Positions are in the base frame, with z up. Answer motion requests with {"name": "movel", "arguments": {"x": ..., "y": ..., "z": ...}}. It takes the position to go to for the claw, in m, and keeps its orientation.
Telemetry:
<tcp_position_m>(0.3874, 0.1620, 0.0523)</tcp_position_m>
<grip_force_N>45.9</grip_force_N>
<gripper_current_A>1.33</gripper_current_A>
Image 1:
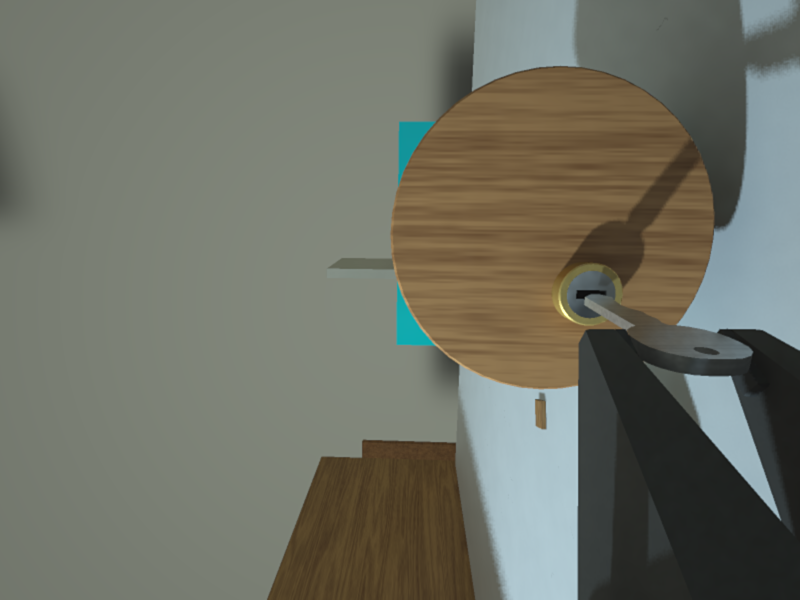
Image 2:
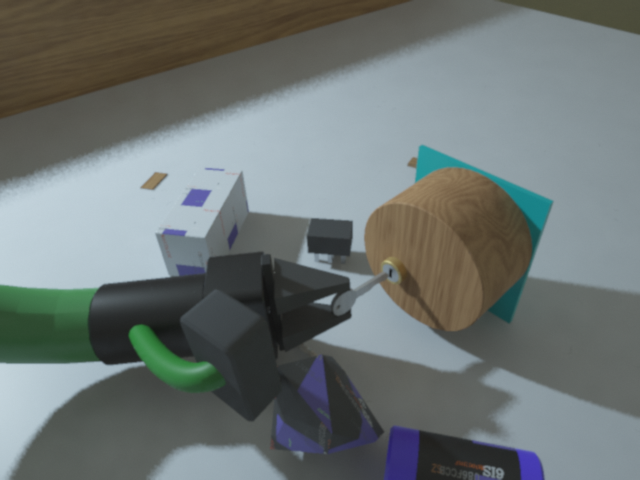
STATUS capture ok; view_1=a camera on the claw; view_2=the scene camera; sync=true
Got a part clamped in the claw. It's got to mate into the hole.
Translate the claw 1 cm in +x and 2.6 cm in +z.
{"name": "movel", "arguments": {"x": 0.3974, "y": 0.1620, "z": 0.0783}}
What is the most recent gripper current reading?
1.33 A
